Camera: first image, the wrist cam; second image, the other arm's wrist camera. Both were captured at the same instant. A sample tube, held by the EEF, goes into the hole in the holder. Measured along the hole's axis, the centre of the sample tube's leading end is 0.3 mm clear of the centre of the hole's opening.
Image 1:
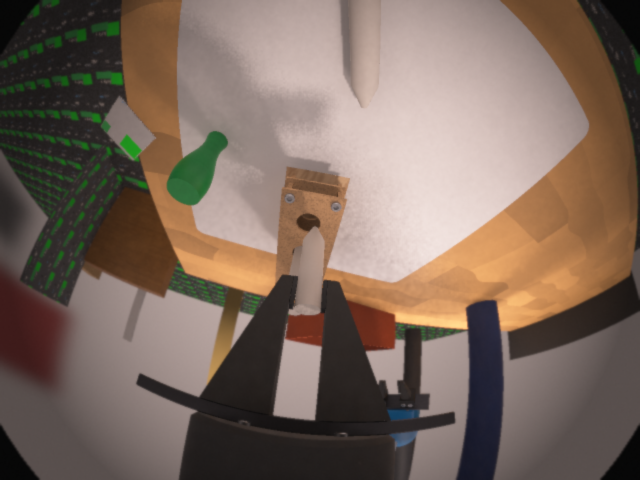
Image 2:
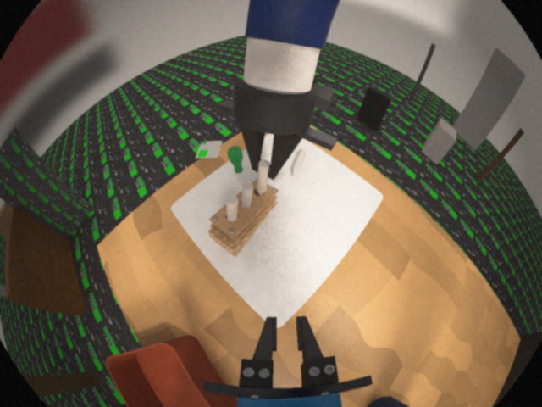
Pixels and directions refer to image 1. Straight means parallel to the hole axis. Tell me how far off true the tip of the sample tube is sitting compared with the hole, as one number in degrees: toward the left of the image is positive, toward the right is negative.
2°
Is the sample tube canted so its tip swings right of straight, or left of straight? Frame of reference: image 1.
Left
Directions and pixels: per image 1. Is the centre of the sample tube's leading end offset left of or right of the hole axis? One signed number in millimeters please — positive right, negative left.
4.9
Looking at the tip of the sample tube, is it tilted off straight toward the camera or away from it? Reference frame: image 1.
Toward
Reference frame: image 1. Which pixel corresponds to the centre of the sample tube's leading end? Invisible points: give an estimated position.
(315, 228)
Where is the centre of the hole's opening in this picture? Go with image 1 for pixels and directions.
(308, 223)
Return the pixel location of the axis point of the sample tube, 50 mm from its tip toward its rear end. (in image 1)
(308, 296)
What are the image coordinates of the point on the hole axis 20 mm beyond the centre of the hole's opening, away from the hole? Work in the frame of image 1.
(304, 244)
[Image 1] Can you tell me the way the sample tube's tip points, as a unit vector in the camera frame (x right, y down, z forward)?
[0.05, -0.73, 0.68]
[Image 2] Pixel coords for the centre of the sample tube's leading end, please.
(260, 194)
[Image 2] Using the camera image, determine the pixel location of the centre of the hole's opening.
(258, 191)
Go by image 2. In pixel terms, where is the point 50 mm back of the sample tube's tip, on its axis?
(264, 168)
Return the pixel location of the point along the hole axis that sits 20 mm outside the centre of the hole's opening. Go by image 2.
(260, 181)
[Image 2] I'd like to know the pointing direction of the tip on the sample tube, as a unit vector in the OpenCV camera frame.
[-0.12, 0.60, 0.79]
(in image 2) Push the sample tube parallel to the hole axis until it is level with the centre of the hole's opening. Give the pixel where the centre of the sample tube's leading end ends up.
(260, 194)
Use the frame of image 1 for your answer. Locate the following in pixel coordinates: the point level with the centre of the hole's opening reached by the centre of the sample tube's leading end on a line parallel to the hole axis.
(315, 228)
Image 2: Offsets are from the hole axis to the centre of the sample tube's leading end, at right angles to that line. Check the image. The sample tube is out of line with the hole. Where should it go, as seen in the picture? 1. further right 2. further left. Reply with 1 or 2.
2
